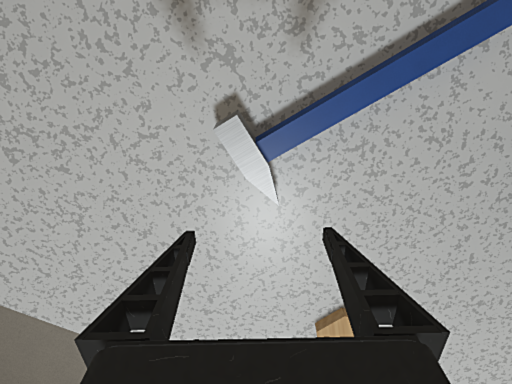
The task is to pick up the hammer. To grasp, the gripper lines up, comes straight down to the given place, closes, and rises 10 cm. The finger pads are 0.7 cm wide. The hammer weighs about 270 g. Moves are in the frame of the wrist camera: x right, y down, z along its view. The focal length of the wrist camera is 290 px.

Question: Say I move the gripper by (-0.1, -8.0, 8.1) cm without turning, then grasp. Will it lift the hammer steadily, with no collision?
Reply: No.

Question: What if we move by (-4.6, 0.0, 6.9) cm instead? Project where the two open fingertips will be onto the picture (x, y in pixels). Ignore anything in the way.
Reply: (152, 221) and (238, 220)

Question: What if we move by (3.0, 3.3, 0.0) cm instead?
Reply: (257, 303) and (385, 301)

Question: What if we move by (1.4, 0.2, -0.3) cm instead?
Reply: (224, 241) and (353, 238)

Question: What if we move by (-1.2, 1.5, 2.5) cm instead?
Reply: (184, 255) and (291, 253)

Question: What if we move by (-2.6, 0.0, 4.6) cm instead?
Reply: (169, 225) and (265, 223)

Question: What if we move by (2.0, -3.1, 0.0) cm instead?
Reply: (236, 172) and (363, 169)

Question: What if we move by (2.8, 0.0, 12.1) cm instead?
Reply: (254, 216) and (323, 214)
